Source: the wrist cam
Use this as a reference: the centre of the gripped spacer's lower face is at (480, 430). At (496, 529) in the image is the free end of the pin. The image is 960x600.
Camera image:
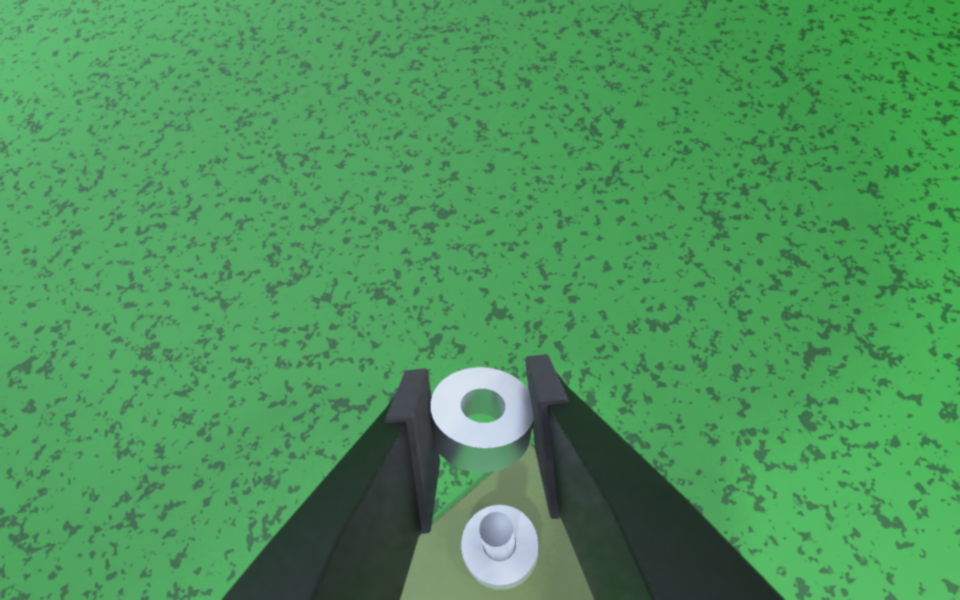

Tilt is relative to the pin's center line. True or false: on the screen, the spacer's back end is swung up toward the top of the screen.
True

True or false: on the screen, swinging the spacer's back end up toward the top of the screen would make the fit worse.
True

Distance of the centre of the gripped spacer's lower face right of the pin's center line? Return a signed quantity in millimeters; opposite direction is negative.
-1.0

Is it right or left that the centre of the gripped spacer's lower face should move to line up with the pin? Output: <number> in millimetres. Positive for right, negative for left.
1.0

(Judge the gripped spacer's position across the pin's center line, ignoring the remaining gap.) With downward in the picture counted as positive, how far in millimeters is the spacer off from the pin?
-12.2 mm

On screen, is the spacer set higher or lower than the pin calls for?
higher
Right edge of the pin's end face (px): (513, 528)
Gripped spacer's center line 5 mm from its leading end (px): (481, 417)
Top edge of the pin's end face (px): (495, 511)
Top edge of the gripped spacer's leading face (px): (479, 393)
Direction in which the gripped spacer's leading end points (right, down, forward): [-0.06, 0.76, 0.64]

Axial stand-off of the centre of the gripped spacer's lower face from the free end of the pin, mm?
Can't tell exactly from nearly end-on: roughly 43 to 64 mm. A look from the side would settle it.
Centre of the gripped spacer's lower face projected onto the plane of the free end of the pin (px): (492, 486)
